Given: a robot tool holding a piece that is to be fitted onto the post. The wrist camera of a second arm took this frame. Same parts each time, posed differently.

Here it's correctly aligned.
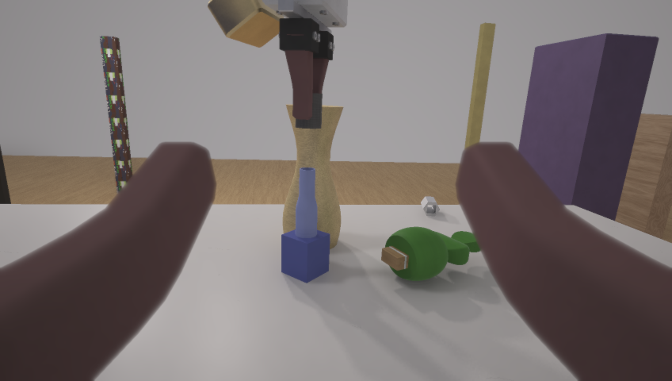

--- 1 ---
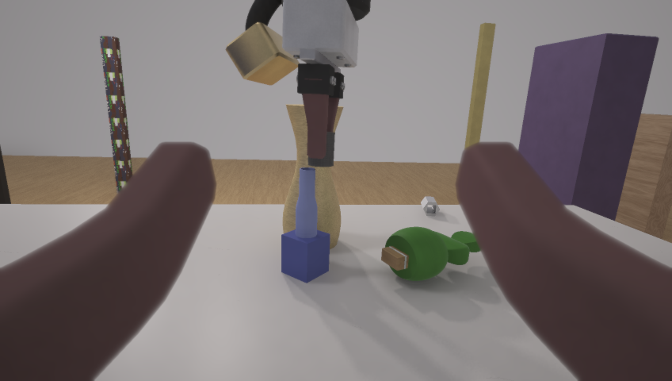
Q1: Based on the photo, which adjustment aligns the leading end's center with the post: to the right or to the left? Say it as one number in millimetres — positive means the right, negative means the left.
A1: -9
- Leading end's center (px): (320, 165)
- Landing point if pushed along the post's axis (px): (320, 169)
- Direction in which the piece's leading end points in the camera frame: [-0.05, 0.98, 0.21]

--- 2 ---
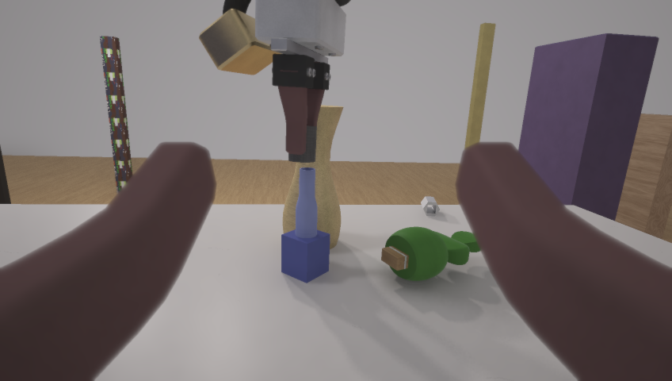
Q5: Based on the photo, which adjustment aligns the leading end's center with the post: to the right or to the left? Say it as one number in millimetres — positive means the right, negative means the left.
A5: 4
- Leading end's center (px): (301, 160)
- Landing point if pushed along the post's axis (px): (301, 172)
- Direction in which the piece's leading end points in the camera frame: [-0.05, 0.98, 0.20]

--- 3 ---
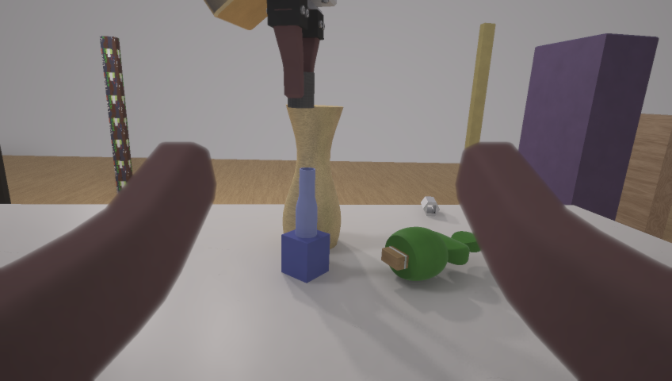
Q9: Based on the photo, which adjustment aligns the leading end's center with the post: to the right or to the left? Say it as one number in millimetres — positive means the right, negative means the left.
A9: 5
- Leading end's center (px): (301, 107)
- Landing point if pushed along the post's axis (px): (300, 168)
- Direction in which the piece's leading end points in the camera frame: [-0.03, 0.96, 0.28]

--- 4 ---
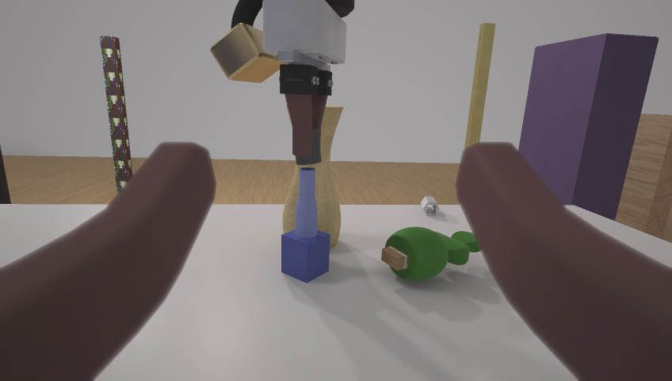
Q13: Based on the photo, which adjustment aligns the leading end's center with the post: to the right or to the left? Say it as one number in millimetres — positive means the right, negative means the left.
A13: -1
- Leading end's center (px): (308, 162)
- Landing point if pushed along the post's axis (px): (308, 168)
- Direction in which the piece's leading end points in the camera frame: [0.10, 0.97, 0.22]
